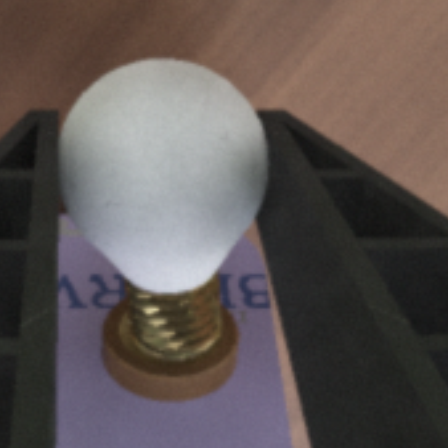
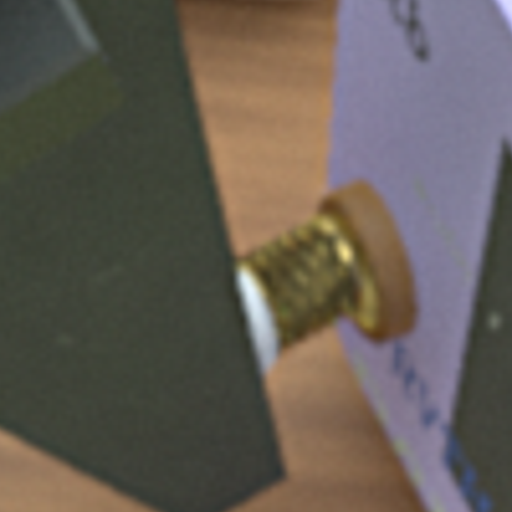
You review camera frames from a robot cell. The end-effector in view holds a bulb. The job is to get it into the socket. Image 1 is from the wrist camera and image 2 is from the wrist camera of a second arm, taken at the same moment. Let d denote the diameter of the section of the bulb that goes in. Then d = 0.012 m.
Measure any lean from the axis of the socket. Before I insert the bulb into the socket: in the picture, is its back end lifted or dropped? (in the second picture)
Dropped
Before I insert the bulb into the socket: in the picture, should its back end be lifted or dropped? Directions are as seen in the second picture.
Lifted
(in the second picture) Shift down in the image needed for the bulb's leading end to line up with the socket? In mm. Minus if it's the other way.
+1.2
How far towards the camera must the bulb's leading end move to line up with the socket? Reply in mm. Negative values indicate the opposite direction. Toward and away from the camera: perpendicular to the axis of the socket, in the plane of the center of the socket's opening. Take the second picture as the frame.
-1.0
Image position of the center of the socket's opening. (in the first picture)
[170, 330]
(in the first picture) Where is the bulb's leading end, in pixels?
[175, 330]
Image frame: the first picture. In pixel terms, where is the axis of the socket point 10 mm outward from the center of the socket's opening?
[174, 272]
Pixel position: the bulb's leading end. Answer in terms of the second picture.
[338, 264]
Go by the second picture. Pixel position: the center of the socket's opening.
[350, 271]
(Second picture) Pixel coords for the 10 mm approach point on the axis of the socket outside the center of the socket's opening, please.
[272, 303]
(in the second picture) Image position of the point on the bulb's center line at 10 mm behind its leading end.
[264, 304]
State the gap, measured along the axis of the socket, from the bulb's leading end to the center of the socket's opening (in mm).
1.4 mm
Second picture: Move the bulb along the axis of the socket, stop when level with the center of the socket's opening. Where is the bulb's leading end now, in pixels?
[349, 260]
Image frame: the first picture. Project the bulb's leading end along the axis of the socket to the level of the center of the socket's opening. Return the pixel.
[175, 337]
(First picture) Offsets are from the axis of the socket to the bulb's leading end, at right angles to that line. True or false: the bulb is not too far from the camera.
True
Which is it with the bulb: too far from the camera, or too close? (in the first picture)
Too close to the camera, 1.4 mm.
